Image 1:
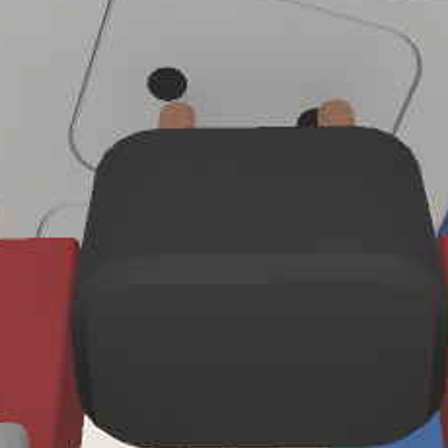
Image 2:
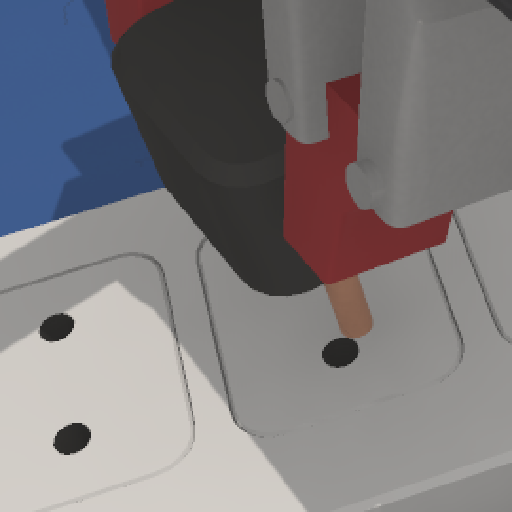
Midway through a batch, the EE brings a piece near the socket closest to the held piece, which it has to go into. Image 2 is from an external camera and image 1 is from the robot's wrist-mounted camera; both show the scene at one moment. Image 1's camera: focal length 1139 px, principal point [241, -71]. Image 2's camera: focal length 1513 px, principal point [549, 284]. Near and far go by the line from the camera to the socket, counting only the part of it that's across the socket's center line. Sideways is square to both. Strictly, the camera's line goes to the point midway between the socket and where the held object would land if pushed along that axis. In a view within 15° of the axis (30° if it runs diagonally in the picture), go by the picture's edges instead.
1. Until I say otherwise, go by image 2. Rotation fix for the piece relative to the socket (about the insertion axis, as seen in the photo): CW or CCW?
CW
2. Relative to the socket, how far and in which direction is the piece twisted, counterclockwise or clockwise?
It's twisted 19° counterclockwise.
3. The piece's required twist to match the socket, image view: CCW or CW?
CW
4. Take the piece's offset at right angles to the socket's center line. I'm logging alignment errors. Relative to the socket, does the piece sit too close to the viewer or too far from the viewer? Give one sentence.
It sits too far from the viewer.
